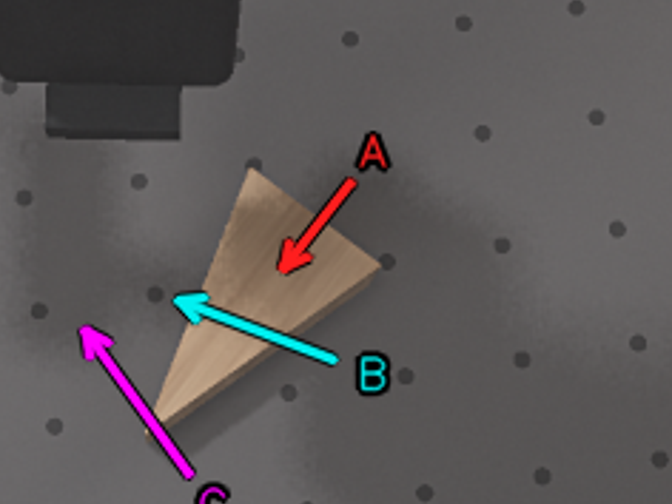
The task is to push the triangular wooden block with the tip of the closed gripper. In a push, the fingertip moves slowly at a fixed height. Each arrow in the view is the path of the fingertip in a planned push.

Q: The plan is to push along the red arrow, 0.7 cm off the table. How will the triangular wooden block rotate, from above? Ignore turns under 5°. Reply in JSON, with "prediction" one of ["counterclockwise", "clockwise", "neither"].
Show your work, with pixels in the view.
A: The push goes from (350, 182) to (284, 267).
In the view, it goes mostly down.
The center of mass is at (256, 297). Projected to the push's height, it's at (255, 302).
The push's line passes through the center of mass.
Pushing down, through the center of mass, slides it with almost no turn.
Answer: {"prediction": "neither"}
